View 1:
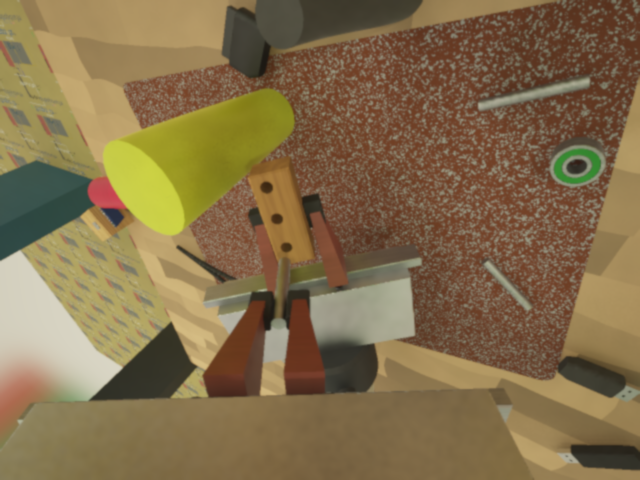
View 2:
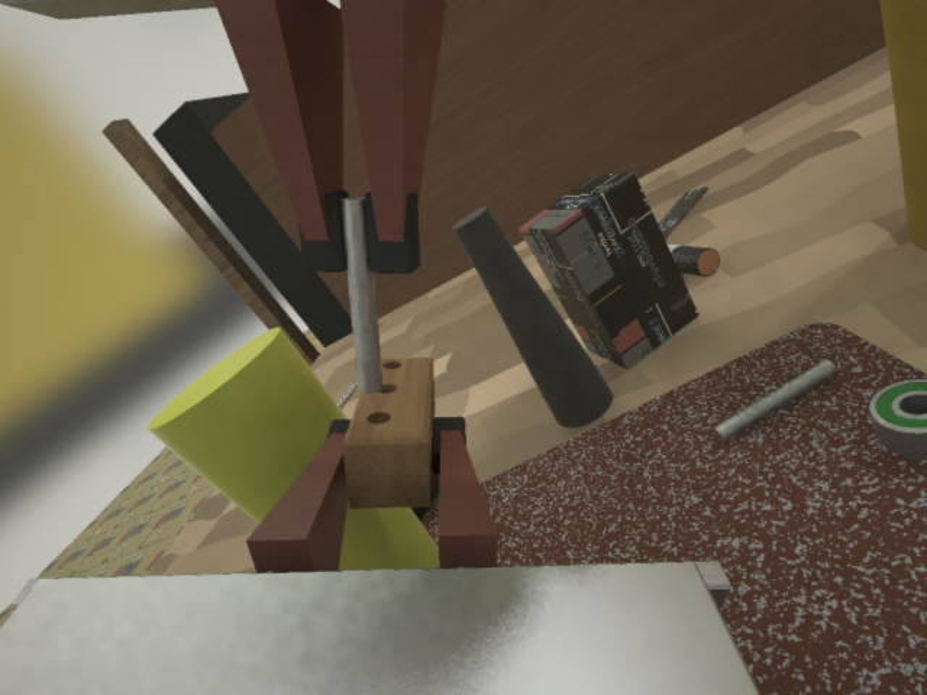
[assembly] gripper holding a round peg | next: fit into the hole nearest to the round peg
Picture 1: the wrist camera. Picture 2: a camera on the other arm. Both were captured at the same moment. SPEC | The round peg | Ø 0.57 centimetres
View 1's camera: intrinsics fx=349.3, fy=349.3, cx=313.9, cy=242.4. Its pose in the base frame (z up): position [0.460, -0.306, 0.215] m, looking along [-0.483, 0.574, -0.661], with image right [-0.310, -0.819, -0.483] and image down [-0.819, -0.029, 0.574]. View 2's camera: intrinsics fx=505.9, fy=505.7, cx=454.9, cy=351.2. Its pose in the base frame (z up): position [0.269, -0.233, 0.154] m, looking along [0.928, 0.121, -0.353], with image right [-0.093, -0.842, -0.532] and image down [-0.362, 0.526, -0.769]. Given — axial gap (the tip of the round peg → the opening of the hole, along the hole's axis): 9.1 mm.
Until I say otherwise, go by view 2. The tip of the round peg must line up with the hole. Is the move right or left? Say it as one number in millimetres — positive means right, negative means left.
1.4

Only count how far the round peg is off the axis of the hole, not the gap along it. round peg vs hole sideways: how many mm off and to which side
1.4 mm, left

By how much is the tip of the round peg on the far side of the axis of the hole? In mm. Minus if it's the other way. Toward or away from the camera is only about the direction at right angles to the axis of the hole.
-2.3

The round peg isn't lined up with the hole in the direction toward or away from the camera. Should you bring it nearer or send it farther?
Farther

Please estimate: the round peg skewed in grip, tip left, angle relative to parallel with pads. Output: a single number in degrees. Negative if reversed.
0
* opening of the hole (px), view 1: (286, 247)
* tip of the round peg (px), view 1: (284, 262)
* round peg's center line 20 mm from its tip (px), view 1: (282, 287)
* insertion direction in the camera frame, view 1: [-0.01, -0.50, 0.86]
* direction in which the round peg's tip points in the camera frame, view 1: [-0.02, -0.51, 0.86]
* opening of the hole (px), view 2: (379, 417)
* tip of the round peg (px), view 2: (370, 388)
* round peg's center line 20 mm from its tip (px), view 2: (363, 304)
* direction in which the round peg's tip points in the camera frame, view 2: [0.01, 0.93, 0.37]
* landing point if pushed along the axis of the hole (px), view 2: (373, 423)
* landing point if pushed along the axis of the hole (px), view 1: (285, 252)

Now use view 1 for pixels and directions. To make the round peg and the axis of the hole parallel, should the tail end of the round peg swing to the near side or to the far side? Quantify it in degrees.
0°
